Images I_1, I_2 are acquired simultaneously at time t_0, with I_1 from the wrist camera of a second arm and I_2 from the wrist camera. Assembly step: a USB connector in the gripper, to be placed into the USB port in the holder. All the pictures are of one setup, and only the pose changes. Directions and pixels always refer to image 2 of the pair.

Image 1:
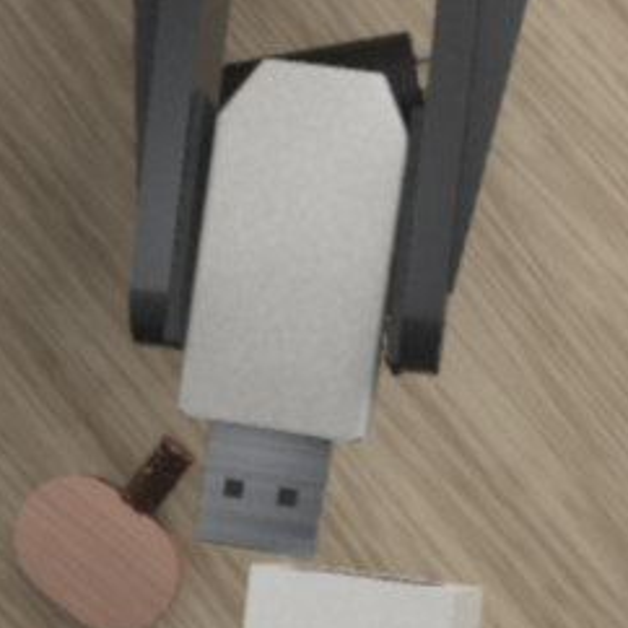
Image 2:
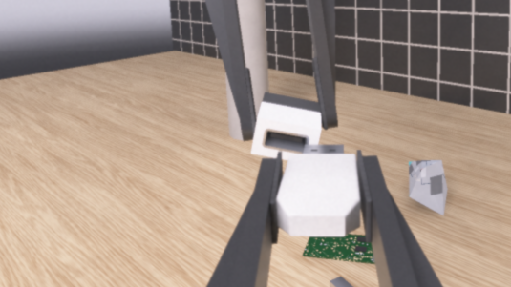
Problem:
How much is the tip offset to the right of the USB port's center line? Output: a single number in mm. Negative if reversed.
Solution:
12
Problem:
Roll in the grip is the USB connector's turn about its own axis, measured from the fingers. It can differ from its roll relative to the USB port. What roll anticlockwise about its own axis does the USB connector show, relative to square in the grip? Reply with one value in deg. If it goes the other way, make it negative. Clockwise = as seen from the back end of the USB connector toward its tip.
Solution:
0
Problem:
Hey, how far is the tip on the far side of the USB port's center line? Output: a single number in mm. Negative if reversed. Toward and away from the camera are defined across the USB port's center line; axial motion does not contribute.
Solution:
2
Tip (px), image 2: (324, 151)
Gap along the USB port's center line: 1 mm

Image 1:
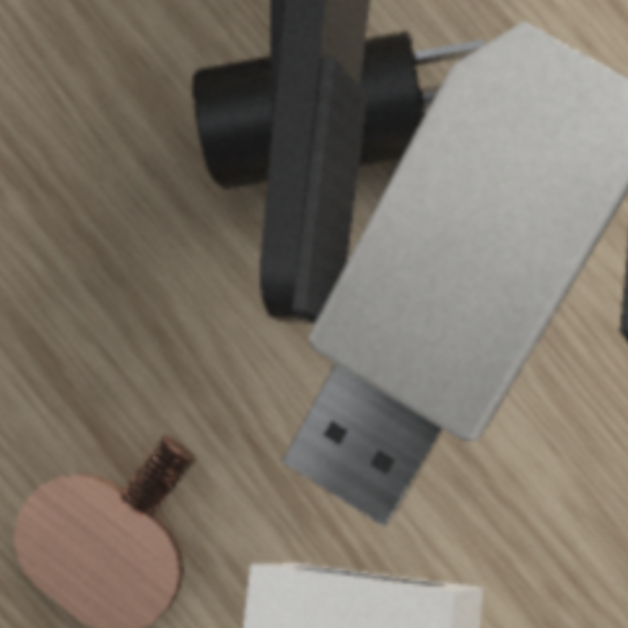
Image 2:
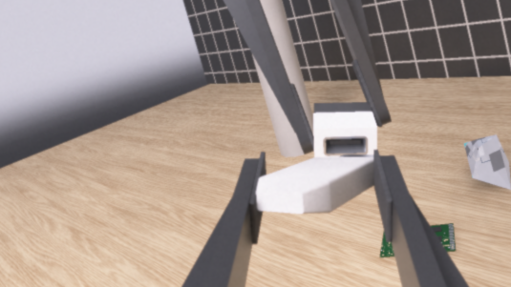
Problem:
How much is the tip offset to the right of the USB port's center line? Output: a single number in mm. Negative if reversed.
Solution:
4
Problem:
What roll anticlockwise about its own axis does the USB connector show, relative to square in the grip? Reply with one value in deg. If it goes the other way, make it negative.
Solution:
3
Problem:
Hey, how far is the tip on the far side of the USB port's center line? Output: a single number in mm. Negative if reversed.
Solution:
2
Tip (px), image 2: (362, 162)
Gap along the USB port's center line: 8 mm

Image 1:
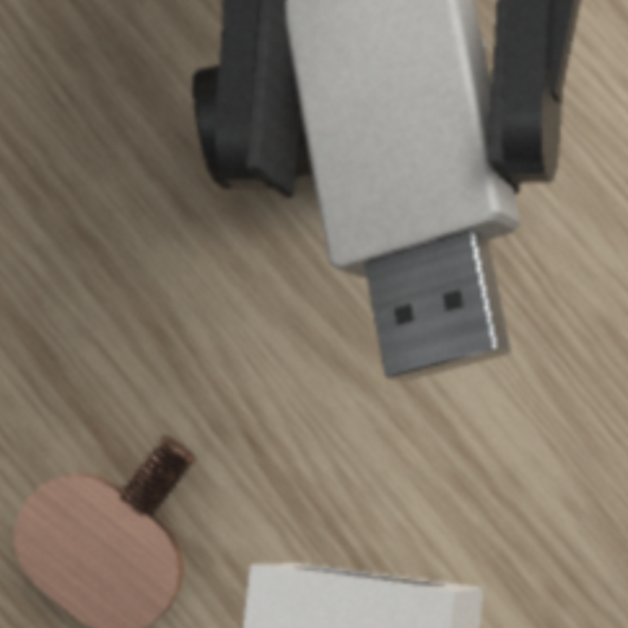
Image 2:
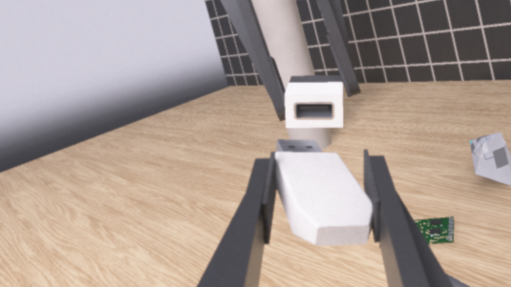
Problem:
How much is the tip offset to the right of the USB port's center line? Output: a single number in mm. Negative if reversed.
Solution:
-4
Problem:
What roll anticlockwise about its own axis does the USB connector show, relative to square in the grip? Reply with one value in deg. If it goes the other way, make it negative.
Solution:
-9
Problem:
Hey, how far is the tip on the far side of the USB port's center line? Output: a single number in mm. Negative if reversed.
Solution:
4
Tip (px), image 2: (295, 146)
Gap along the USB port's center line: 21 mm

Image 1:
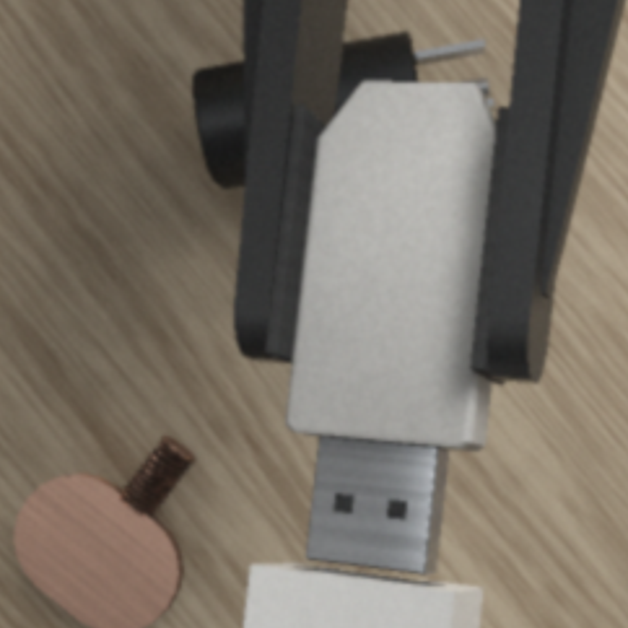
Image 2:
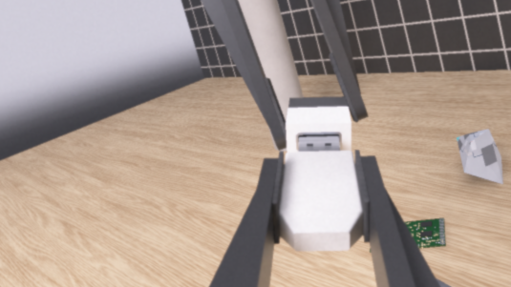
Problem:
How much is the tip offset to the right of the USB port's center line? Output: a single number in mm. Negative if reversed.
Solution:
0
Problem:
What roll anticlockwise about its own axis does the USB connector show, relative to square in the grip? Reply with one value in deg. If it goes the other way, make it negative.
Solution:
0
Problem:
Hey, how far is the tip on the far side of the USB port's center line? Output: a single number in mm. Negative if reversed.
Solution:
0
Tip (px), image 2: (319, 143)
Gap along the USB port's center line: 1 mm

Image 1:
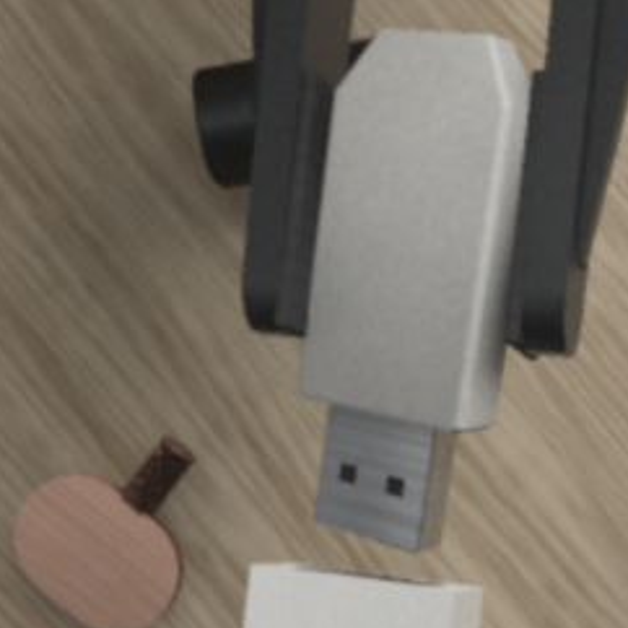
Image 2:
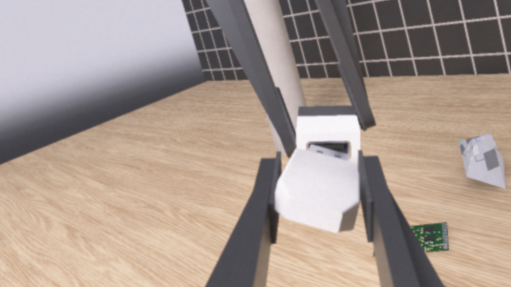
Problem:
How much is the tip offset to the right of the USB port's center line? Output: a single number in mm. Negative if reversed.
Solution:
0
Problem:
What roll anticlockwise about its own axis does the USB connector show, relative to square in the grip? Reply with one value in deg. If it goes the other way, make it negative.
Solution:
-15
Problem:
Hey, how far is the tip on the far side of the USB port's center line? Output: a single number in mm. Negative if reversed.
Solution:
0
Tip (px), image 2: (328, 156)
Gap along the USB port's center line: 4 mm
